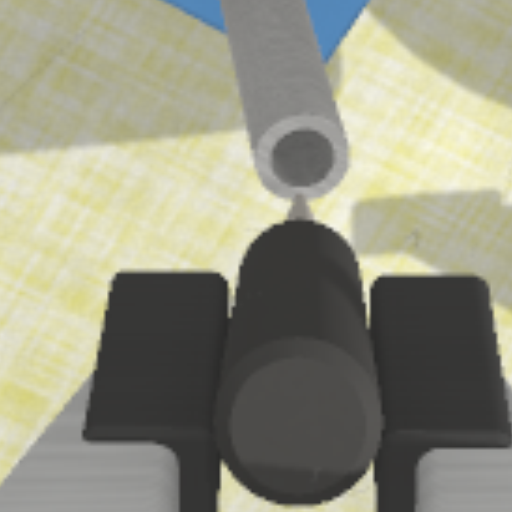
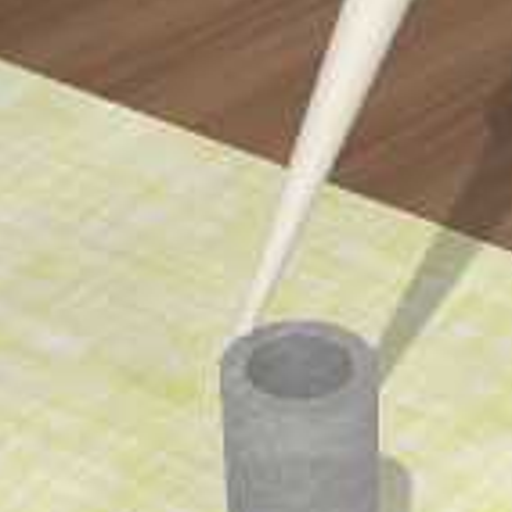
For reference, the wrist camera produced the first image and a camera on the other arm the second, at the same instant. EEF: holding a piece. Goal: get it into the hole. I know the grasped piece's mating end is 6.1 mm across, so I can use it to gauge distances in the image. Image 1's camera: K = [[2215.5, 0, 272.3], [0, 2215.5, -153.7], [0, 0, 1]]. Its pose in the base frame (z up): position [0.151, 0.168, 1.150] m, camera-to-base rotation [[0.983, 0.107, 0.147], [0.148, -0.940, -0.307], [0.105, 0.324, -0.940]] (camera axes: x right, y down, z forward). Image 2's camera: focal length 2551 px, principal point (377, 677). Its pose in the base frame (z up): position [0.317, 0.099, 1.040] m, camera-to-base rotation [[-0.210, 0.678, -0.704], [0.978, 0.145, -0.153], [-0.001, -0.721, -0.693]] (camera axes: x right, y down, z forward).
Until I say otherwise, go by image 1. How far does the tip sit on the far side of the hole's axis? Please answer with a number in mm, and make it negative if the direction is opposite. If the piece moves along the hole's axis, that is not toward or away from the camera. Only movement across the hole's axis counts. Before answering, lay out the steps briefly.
Image 1: tip at (300, 199), hole at (302, 158)
Image 2: tip at (244, 329), hole at (299, 366)
Let g be the gap along the axis, d the offset away from image 1's camera, and s the offset to the right in image 1
s ≈ -1.2 mm
In image 1 it looks 4.0 mm out along the axis: 0.47 g + 0.88 d = 4.0
In image 2 it looks 2.5 mm out along the axis: 0.8 g - 0.07 d - 0.6 s = 2.5
Solving: g = 2.5 mm, d = 3.2 mm
So: 3.2
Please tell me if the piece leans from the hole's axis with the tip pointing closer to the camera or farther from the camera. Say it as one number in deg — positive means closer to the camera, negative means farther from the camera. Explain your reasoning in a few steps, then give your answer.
If it were straight, the piece would be seen about 29° from end-on
It's seen about 8° from end-on
Its tail end leans 29 - 8 = 21° closer to the camera, so its tip points farther from the camera
So: -21
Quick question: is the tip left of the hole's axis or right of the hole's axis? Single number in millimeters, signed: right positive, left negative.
-1.2
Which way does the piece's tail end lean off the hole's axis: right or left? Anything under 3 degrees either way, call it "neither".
neither
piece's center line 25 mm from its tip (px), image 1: (300, 234)
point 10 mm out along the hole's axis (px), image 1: (314, 203)
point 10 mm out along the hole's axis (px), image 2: (295, 234)
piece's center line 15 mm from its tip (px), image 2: (326, 124)
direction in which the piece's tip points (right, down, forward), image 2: [-0.36, 0.73, 0.58]
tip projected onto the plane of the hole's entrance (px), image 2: (245, 360)
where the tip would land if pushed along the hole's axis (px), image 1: (297, 188)
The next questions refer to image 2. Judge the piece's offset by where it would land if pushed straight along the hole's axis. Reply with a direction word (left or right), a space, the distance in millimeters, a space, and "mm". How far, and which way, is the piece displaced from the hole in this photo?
left 3.4 mm
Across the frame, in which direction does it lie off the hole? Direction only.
left
